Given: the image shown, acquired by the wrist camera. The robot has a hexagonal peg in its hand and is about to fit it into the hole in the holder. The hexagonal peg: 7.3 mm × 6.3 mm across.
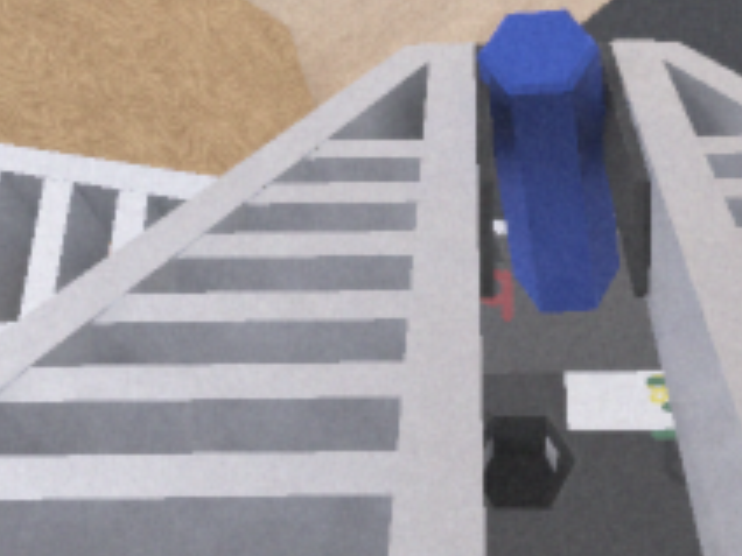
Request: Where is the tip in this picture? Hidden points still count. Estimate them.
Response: (567, 274)

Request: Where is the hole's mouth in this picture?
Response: (521, 458)

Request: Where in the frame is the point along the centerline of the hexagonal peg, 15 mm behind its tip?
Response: (549, 140)

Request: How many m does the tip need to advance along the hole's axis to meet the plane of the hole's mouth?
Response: 0.012 m

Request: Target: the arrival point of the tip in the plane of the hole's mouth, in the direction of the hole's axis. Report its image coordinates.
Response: (562, 362)

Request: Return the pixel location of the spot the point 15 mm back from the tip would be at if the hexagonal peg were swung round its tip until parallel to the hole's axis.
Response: (574, 147)

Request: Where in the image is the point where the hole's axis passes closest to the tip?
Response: (523, 373)

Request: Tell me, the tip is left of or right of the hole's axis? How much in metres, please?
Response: 0.003 m right

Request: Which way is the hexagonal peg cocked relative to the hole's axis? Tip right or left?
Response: right

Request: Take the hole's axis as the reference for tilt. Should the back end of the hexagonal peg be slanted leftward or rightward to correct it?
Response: It should be slanted rightward.

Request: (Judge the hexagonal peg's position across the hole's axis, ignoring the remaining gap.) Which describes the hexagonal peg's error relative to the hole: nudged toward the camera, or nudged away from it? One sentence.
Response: It's nudged away from the camera.
